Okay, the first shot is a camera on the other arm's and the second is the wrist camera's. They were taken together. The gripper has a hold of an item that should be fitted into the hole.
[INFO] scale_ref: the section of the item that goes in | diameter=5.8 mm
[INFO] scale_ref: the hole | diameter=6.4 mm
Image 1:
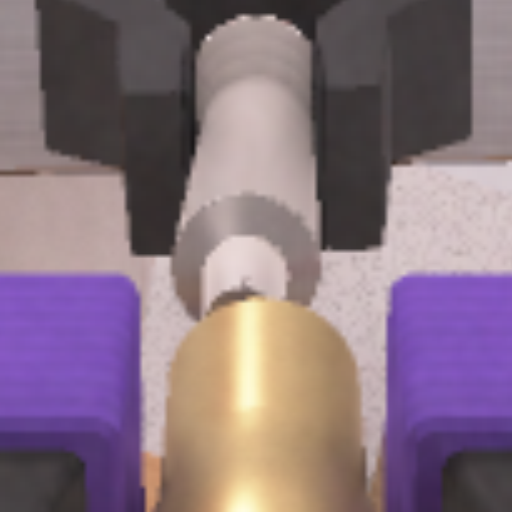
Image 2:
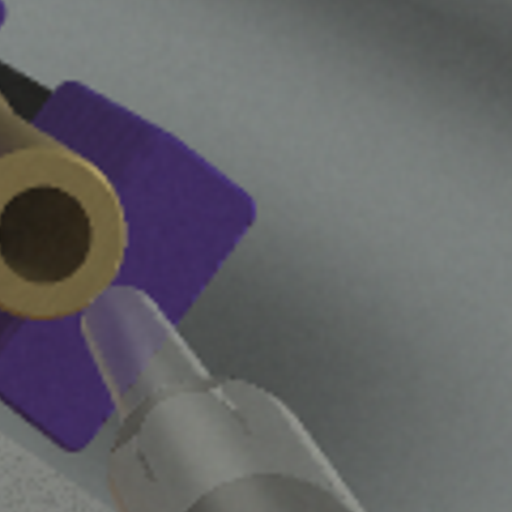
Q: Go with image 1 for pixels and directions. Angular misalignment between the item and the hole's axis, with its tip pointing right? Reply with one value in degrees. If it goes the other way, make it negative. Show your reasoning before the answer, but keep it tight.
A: Tip at [241, 324]
50 mm back along its center line: [253, 185]
If it were straight, that would be at [246, 82]
The difference has a component of 7.8 px right
At about 12.27 px/mm, that's 7.8 / 12.27 = 0.6 mm
Its rear end leans asin(0.6 / 50) = 1° that way, so its tip points left
Answer: -1

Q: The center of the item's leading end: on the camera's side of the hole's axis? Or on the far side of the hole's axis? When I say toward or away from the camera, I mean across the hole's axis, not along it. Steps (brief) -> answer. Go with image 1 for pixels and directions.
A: Image 1: tip at [241, 324], hole at [264, 385]
Image 2: tip at [121, 323], hole at [43, 235]
Let g be the gap along the axis, d the offset away from image 1's camera, and s the offset to the right in image 1
s ≈ -1.4 mm
In image 1 it looks 3.9 mm out along the axis: 0.41 g - 0.91 d - 0.01 s = 3.9
In image 2 it looks 1.2 mm across the axis (down is positive): 1.0 d + 0.02 s = 1.2
Solving: g = 12.2 mm, d = 1.2 mm
Answer: Far side

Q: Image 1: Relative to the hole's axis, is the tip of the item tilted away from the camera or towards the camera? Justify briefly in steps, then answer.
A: Tip at [241, 324]
50 mm back along its center line: [253, 185]
If it were straight, that would be at [246, 82]
The difference has a component of 100.3 px away from the camera
At about 11.72 px/mm, that's 100.3 / 11.72 = 8.6 mm
Its rear end leans asin(8.6 / 50) = 10° that way, so its tip points towards the camera
Answer: Towards
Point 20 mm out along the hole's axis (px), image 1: [264, 259]
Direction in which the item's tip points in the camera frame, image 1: [-0.01, 0.28, -0.96]
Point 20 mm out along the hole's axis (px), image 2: [169, 335]
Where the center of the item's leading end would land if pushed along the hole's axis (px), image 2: [49, 263]
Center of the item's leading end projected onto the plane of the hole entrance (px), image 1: [239, 404]

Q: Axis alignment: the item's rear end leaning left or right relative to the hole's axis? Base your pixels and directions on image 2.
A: Left

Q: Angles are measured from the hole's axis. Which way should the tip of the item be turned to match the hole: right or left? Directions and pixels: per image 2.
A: Left

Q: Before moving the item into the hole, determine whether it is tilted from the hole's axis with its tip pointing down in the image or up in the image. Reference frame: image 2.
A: Up

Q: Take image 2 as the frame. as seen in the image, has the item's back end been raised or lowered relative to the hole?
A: it's been lowered.
